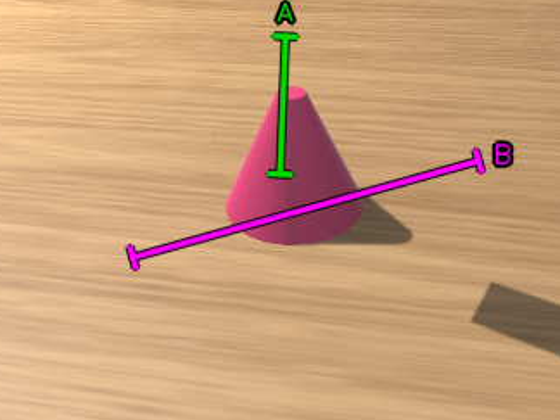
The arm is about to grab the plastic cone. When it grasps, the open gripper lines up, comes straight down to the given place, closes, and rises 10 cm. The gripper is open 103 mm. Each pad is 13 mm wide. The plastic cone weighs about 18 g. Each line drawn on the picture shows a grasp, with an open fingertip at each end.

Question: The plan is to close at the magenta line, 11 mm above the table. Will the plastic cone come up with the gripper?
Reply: No.
